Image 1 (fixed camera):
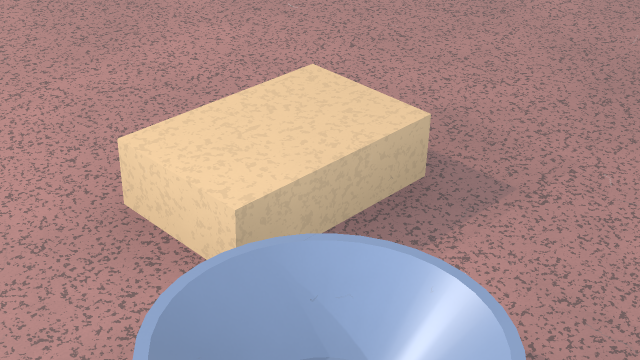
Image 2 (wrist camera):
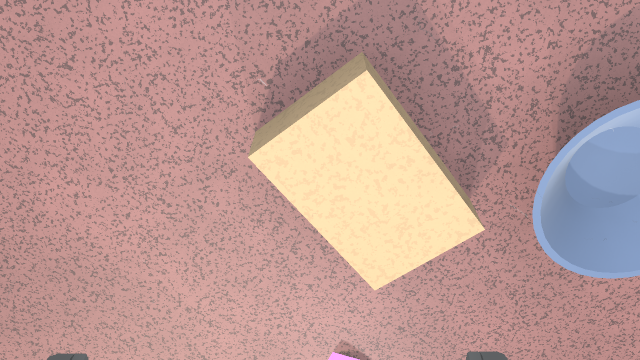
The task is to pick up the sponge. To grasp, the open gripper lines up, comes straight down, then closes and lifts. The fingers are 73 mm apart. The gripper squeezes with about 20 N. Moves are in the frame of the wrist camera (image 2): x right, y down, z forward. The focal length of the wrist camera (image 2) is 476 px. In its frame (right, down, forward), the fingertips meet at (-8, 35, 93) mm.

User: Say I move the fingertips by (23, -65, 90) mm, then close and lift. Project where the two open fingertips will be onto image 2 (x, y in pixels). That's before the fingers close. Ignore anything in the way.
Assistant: (263, 102) and (453, 99)

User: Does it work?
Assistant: No
